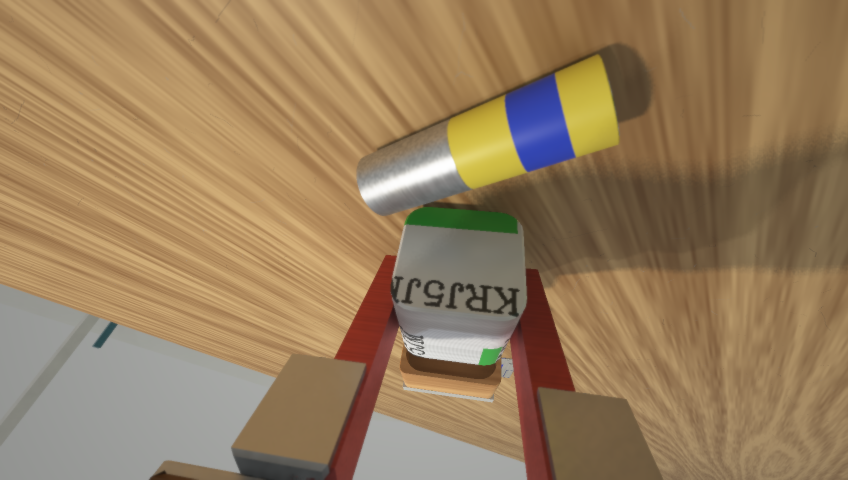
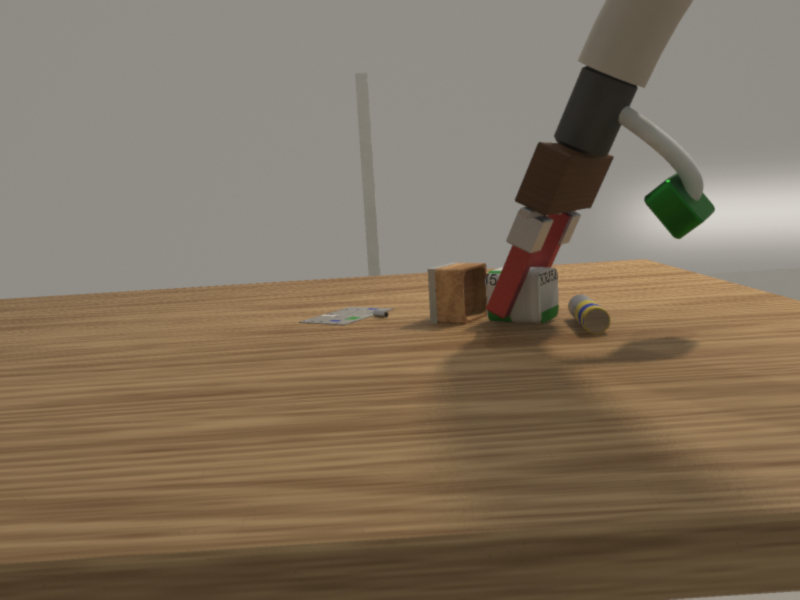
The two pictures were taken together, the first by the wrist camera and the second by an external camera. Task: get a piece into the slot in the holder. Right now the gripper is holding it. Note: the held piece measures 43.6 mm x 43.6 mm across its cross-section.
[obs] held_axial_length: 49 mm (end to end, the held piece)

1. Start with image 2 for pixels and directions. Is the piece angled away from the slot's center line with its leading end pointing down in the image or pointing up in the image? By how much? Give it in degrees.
down, 0.2 degrees
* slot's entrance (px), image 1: (453, 330)
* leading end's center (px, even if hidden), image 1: (455, 313)
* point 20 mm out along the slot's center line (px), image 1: (454, 314)
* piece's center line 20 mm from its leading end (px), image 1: (456, 293)
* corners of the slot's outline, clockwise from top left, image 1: (417, 287), (497, 296), (496, 381), (403, 369)
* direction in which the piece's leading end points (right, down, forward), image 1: [0.04, 0.60, 0.80]
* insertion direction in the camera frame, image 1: [0.04, 0.60, 0.80]
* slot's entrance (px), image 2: (475, 292)
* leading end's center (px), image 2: (496, 293)
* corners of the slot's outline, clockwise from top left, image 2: (463, 271), (485, 265), (487, 313), (465, 321)
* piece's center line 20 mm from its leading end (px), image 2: (517, 294)
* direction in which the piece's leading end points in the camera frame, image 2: [-0.84, -0.03, 0.54]
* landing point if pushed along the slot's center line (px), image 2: (475, 293)
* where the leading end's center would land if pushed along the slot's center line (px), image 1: (453, 330)
